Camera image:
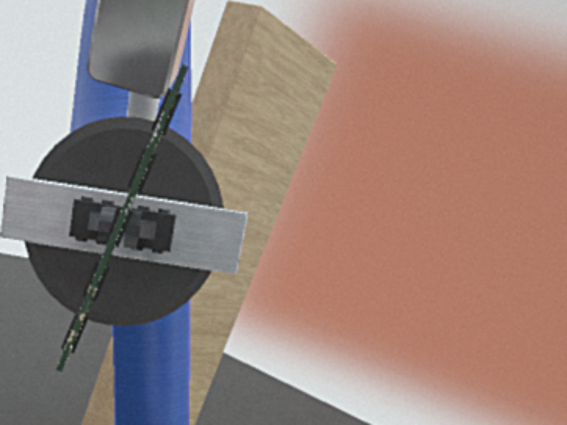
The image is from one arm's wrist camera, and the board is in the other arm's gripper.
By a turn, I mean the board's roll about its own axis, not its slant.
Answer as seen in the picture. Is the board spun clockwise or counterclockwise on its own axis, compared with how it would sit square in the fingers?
Clockwise

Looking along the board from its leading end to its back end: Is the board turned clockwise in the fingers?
Yes

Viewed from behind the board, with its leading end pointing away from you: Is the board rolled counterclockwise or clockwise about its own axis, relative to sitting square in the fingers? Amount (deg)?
Counterclockwise, 14.4 deg

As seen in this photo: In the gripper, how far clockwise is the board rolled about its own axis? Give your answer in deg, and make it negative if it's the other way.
14.4

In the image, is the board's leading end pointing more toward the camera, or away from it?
Toward
